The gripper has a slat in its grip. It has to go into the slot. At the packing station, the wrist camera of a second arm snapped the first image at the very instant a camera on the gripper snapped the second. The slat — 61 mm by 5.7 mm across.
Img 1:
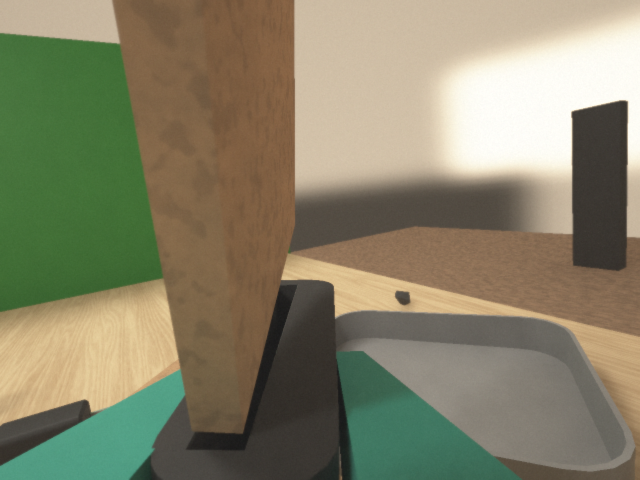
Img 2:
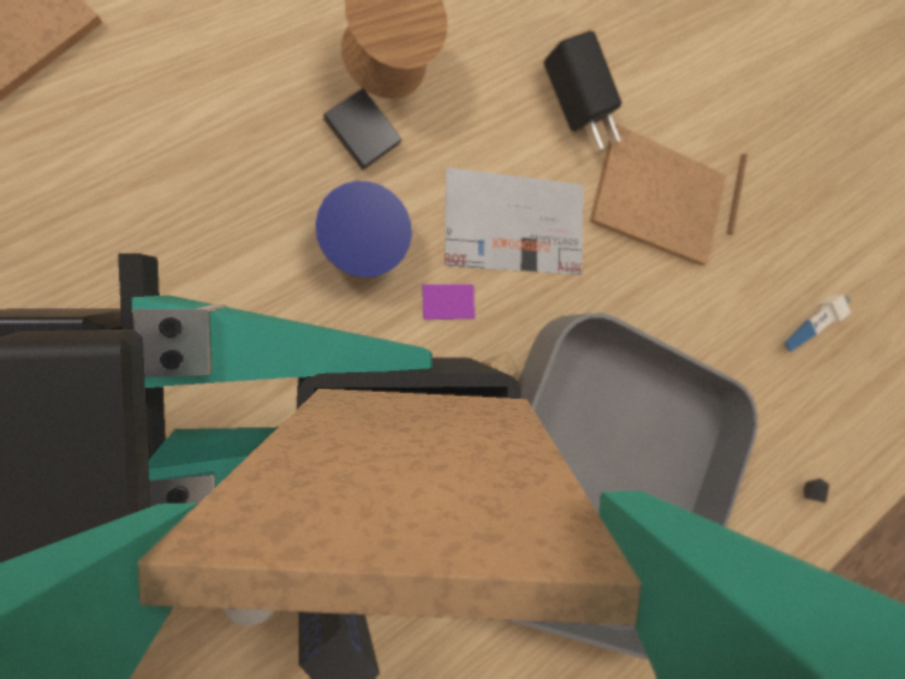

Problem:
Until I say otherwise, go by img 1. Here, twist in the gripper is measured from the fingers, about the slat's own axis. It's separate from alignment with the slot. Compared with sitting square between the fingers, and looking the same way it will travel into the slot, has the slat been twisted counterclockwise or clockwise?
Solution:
clockwise
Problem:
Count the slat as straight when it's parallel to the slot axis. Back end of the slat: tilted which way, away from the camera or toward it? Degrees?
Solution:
Toward the camera, 16°
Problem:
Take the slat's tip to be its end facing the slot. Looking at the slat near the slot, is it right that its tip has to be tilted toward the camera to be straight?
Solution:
Yes
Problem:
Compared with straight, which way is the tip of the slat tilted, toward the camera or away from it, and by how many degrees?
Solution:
Away from the camera, 16°
